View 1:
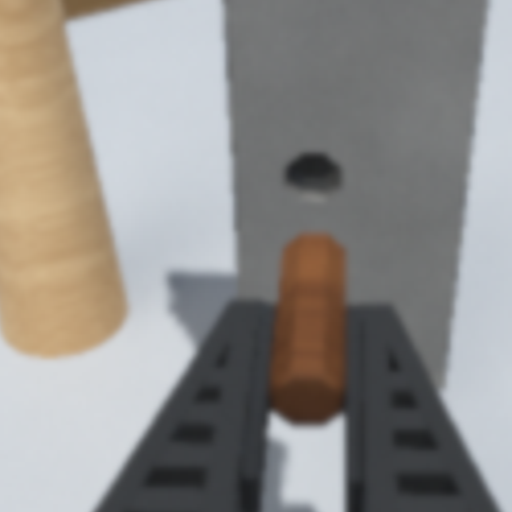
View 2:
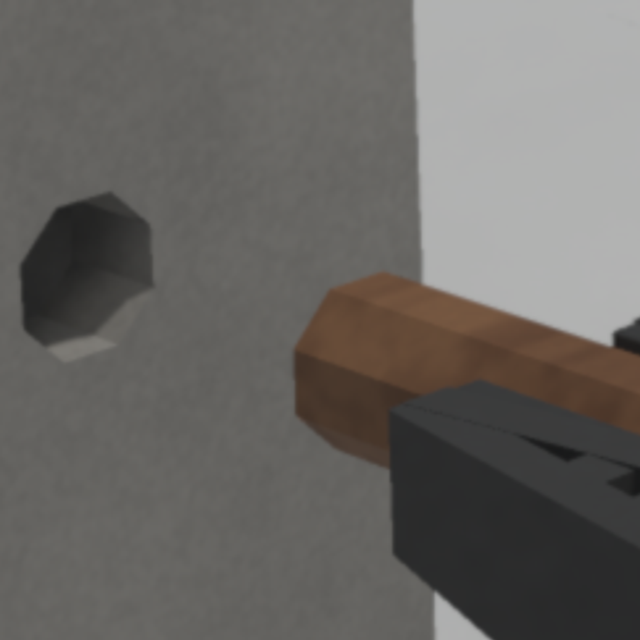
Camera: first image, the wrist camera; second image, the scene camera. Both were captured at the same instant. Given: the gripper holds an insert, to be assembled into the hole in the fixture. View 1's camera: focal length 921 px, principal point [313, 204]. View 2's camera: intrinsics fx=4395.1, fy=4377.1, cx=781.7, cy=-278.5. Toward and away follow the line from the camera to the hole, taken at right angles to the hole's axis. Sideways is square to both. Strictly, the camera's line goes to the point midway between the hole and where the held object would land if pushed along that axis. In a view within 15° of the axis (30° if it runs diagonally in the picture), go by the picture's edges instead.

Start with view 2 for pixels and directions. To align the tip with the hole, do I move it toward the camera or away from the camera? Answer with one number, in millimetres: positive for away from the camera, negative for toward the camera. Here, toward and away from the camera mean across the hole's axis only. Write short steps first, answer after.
View 2: tip at [353, 358], hole at [87, 276]
View 1: tip at [314, 256], hole at [313, 177]
Let g be the gap along the axis, d the offset away from view 2's camera, and s the offset downward in view 2
s ≈ -0.7 mm
In view 2 it looks 14.9 mm out along the axis: 0.65 g + 0.76 d = 14.9
In view 1 it looks 0.8 mm across the axis (right is positive): 0.89 d - 0.46 s = 0.8
Solving: g = 22.3 mm, d = 0.5 mm
So: -0.5

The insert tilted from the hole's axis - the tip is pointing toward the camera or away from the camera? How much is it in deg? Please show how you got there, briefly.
If it were straight, the insert would be seen about 44° from end-on
It's seen about 44° from end-on
Its back end leans 44 - 44 = 0°
So: 0°

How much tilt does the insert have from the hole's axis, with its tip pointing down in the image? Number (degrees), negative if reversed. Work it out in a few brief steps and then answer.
Tip at [353, 358]
10 mm back along its center line: [479, 402]
If it were straight, that would be at [479, 402]
The difference has a component of 0.0 px down in the image
At about 19.27 px/mm, that's 0.0 / 19.27 = 0.0 mm
Its back end leans asin(0.0 / 10) = 0° that way
So: 0

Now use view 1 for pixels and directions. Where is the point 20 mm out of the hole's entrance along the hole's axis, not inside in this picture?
[309, 249]

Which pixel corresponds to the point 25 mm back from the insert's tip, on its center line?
[308, 379]

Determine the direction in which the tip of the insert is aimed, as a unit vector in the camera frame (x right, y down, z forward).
[0.03, -0.55, 0.83]

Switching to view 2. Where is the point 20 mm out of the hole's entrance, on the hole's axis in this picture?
[315, 358]

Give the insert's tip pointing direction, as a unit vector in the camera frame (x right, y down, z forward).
[-0.73, -0.14, 0.68]

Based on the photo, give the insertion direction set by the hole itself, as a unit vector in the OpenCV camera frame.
[-0.73, -0.14, 0.68]

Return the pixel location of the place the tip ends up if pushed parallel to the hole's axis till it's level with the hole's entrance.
[98, 267]

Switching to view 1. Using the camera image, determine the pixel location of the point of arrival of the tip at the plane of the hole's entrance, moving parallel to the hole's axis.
[318, 176]

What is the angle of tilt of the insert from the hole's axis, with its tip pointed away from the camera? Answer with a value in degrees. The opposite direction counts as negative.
0

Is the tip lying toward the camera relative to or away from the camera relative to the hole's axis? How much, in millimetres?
toward, 0.4 mm
